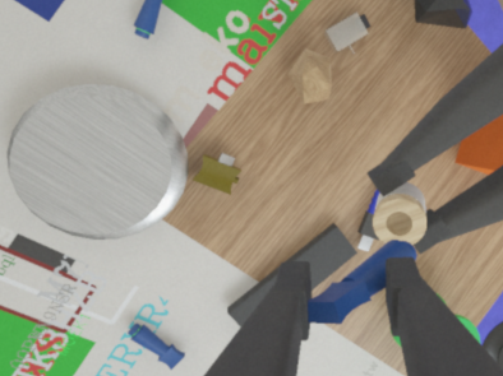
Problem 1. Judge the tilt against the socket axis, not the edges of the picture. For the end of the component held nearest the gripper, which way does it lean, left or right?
left

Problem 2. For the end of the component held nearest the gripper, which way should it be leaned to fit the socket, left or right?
right

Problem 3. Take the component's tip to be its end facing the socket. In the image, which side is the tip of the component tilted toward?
Right

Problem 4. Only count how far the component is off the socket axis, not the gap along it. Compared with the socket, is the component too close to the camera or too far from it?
Too far

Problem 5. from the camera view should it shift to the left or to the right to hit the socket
to the left
